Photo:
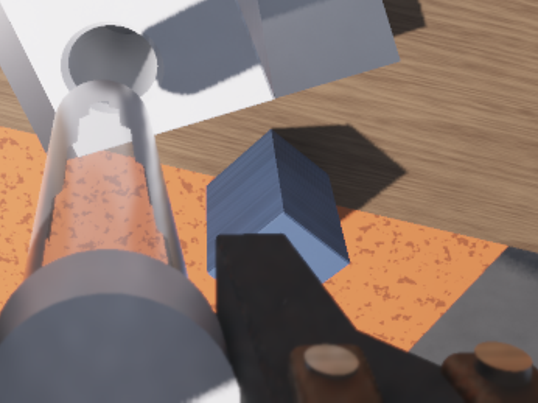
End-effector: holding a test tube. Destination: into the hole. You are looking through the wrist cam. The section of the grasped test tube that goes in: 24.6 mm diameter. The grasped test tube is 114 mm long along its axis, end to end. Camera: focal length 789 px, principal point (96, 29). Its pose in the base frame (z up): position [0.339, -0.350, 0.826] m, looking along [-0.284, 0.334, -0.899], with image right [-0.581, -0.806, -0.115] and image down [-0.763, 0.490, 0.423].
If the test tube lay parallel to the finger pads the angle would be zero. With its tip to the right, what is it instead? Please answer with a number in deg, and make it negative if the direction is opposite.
0
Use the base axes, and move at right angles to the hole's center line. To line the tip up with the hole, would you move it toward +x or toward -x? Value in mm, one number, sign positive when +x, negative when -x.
1
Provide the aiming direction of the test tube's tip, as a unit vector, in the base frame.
[-0.16, 0.25, -0.96]
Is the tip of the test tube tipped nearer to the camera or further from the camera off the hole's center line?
further
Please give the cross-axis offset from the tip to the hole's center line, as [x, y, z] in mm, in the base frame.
[0.5, 0.2, 0.0]
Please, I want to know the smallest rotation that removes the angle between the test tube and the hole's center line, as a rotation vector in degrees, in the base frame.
[-14, -9, 0]
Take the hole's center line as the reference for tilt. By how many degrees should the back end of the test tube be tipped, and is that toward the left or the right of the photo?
4°, toward the left.
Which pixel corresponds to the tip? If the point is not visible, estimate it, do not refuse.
(101, 126)
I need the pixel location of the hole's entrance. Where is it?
(111, 68)
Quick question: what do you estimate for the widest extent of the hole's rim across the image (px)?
90
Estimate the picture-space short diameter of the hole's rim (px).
79
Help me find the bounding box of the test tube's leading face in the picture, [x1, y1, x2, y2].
[58, 83, 145, 167]
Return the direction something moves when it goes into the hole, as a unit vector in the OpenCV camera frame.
[0.12, -0.42, 0.90]
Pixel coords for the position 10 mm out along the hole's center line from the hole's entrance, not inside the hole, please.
(108, 85)
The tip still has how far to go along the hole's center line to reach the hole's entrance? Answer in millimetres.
30 mm
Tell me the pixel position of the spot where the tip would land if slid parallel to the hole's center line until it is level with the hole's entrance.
(113, 69)
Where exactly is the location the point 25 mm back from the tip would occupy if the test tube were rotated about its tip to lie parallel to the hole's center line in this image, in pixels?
(89, 185)
